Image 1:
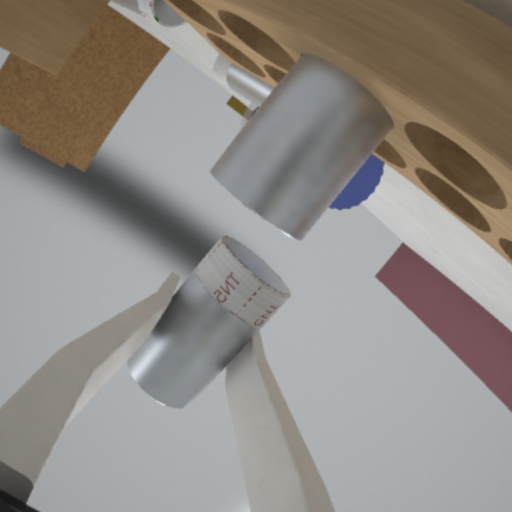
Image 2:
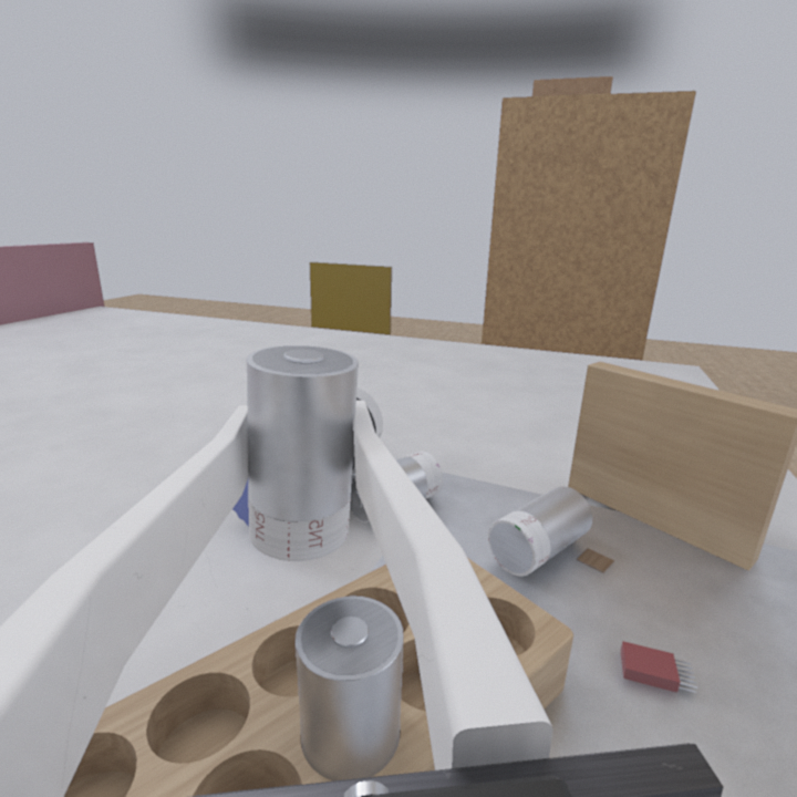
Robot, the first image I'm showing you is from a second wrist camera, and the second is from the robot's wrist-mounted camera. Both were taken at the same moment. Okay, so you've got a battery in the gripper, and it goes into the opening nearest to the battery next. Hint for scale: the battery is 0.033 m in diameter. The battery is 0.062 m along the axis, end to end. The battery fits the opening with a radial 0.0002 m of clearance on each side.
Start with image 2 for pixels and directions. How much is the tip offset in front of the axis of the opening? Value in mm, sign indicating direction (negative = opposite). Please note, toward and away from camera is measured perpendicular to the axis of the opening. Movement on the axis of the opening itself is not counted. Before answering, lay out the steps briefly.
Image 2: tip at [299, 530], opening at [296, 658]
Image 1: tip at [257, 265], opening at [369, 138]
Let g be the gap along the axis, d the offset away from image 2's camera, and s the offset to the right in image 2
s ≈ 3.6 mm
In image 2 it looks 38.4 mm out along the axis: 0.68 g + 0.73 d - 0.01 s = 38.4
In image 1 it looks 59.3 mm out along the axis: 0.98 g + 0.19 d - 0.02 s = 59.3
Solving: g = 61.5 mm, d = -4.6 mm
Final answer: 4.6
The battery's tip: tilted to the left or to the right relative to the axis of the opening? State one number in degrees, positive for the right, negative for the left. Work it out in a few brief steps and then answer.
Tip at [299, 530]
50 mm back along its center line: [302, 392]
If it were straight, that would be at [292, 392]
The difference has a component of 9.9 px to the right
At about 3.32 px/mm, that's 9.9 / 3.32 = 3.0 mm
Its back end leans asin(3.0 / 50) = 3° that way, so its tip points to the left
Final answer: -3
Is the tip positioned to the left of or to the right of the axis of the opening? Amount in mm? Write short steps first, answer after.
Tip at [299, 530], opening at [296, 658]
Gap along the axis ≈ 61.3 mm
Pushed straight in, it lands at [306, 666]
Its miss has a component of 9.6 px to the right
Scale that way ≈ 2.67 px/mm
Offset = 9.6 / 2.67 = 3.6 mm
Final answer: Right, 3.6 mm
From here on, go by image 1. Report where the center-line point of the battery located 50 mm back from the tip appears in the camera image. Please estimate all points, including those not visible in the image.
[176, 359]
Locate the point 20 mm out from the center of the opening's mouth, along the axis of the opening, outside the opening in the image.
[335, 180]
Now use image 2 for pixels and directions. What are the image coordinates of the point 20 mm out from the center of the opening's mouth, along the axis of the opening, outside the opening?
[293, 617]
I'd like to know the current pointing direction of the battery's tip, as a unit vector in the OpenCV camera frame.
[-0.09, 0.94, 0.34]
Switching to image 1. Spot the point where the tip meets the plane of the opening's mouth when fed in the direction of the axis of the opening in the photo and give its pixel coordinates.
[364, 131]
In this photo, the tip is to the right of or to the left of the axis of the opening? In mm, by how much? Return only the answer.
Left, 3.1 mm
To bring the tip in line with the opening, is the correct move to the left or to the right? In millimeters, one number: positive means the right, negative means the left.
3.1
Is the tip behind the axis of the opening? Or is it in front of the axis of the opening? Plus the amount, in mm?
In front, 5.0 mm
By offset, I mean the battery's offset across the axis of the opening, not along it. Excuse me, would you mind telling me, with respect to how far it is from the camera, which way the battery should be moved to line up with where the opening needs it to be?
Farther from the camera
